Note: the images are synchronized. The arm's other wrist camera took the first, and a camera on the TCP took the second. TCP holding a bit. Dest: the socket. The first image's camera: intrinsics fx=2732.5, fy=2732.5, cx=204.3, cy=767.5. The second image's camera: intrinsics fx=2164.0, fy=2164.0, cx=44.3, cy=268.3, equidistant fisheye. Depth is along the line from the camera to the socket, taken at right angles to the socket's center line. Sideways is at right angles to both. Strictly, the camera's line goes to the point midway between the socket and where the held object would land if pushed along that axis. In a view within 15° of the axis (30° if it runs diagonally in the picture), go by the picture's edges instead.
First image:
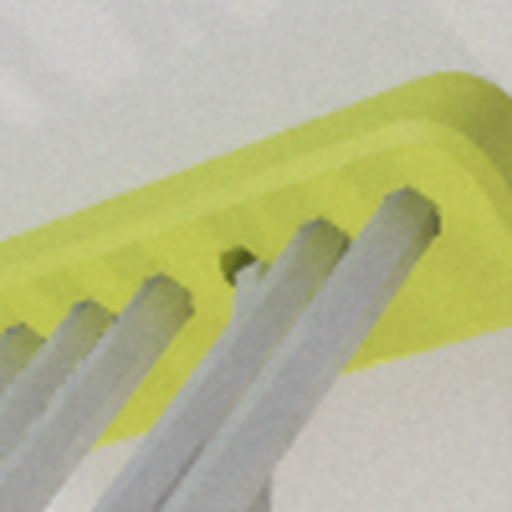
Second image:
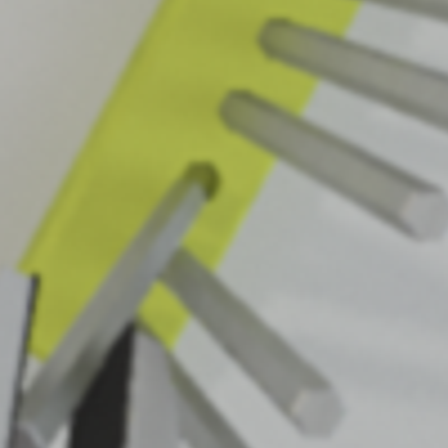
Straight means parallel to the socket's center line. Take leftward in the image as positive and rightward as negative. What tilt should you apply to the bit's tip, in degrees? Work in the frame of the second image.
21°
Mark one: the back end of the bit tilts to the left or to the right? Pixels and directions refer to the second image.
left
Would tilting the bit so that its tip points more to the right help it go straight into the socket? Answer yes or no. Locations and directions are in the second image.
no
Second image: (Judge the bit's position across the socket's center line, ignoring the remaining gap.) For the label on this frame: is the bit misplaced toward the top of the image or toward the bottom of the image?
Bottom
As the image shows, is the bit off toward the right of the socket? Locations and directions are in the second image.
No
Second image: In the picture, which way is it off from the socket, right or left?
left
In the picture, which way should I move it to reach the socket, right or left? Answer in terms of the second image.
right
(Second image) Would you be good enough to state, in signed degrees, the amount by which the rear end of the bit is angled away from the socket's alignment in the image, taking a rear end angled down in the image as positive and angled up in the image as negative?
+6°
